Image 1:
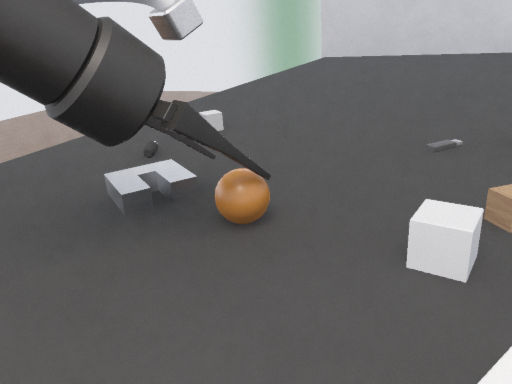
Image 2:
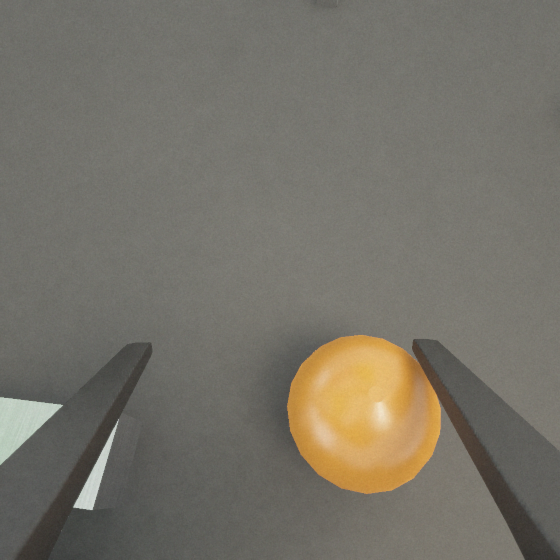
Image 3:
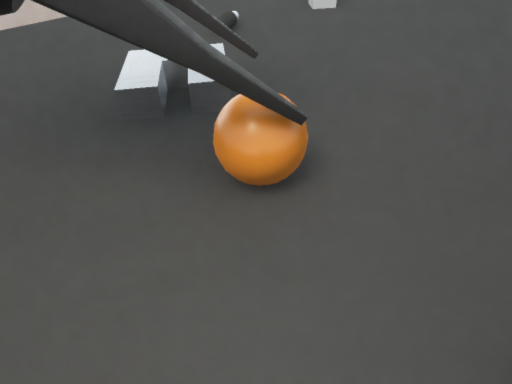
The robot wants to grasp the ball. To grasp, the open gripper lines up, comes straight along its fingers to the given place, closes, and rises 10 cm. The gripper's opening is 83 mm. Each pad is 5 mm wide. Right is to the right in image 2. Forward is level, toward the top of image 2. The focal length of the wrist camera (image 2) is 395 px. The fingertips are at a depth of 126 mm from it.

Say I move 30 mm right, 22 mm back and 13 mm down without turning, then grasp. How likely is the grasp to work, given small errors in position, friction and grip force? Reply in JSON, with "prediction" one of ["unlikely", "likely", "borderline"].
{"prediction": "likely"}
